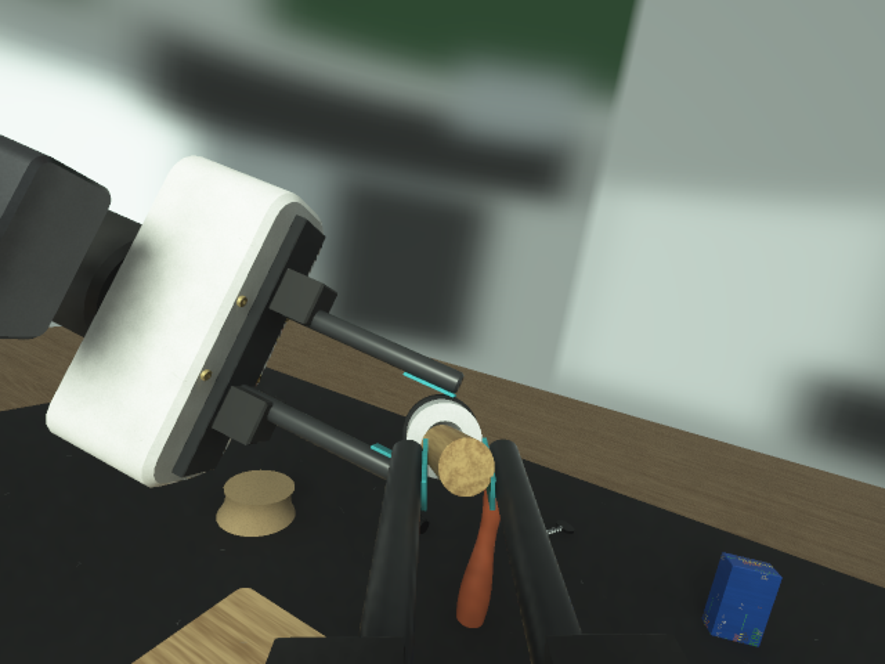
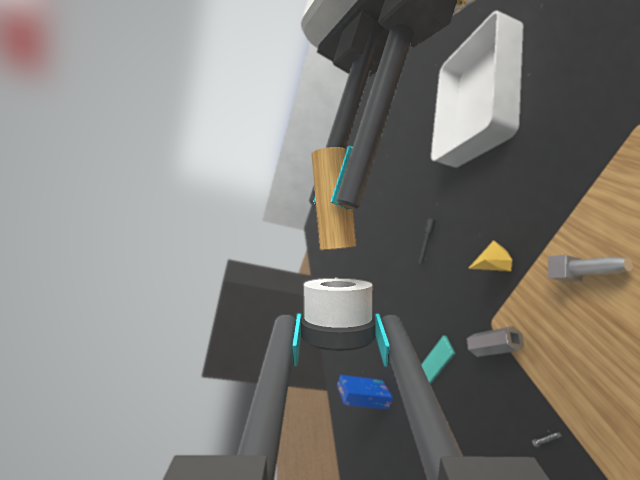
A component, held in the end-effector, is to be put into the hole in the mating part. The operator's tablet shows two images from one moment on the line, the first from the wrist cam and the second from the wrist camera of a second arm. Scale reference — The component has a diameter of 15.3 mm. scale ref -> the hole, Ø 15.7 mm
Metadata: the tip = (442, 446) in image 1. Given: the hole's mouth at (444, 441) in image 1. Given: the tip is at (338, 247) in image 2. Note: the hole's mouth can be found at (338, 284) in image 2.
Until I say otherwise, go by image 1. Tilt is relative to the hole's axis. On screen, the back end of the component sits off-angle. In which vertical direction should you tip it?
Down
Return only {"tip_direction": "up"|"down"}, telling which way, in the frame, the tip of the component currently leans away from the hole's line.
{"tip_direction": "down"}
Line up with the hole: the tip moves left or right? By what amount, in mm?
2.3 mm right
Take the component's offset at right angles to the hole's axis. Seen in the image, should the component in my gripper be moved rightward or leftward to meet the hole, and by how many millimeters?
Rightward, 2.3 mm
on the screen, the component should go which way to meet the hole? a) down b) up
a
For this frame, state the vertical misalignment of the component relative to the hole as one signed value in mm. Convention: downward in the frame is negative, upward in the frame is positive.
+1.1 mm
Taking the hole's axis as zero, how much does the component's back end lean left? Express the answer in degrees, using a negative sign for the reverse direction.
-4
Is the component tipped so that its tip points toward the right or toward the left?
Its tip points toward the left.
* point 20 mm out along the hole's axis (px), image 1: (449, 452)
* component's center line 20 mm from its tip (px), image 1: (452, 455)
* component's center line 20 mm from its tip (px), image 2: (333, 201)
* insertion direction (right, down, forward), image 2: [0.00, 1.00, 0.04]
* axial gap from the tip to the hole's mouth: 16.2 mm
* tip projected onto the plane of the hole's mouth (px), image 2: (338, 285)
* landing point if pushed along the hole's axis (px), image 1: (438, 438)
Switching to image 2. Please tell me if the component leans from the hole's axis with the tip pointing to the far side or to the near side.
near side
